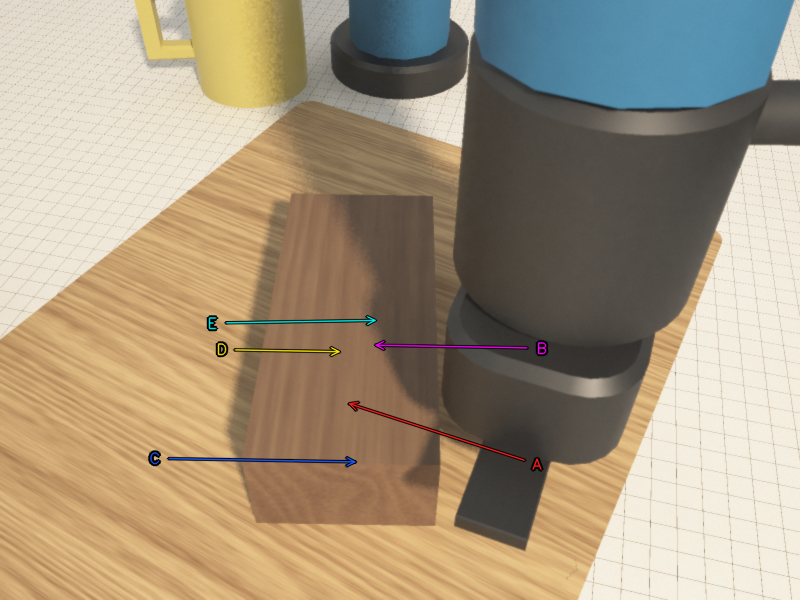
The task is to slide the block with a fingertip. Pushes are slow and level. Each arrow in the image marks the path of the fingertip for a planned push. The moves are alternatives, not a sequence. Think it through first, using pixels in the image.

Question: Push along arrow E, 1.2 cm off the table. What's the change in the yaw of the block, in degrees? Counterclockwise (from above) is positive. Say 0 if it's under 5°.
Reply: Center of mass: (354, 340)
Path: (226, 322) to (375, 320)
Looking along the push, its line passes 1.8 cm left of the center of mass.
Pushing on the left turns it clockwise.
Answer: -25

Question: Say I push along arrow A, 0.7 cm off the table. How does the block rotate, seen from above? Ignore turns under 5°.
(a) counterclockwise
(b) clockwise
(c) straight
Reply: Center of mass: (354, 340)
Path: (524, 460) to (349, 403)
Looking along the push, its line passes 2.1 cm left of the center of mass.
Pushing on the left turns it clockwise.
Answer: b
